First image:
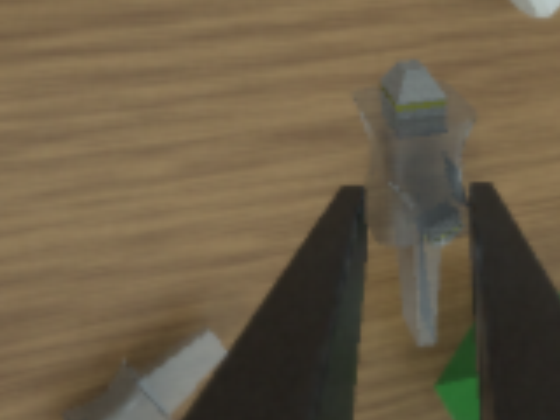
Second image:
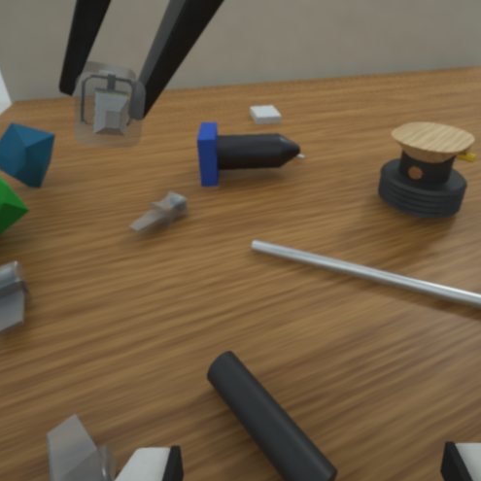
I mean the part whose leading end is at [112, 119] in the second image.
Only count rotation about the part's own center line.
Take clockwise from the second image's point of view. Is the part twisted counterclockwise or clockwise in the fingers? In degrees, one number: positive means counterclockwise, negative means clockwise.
16.2
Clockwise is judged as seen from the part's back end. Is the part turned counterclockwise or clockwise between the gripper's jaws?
Clockwise
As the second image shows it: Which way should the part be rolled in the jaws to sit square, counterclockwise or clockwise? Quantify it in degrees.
Clockwise, 16.2 degrees
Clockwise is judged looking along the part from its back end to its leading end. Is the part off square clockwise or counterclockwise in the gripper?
Clockwise
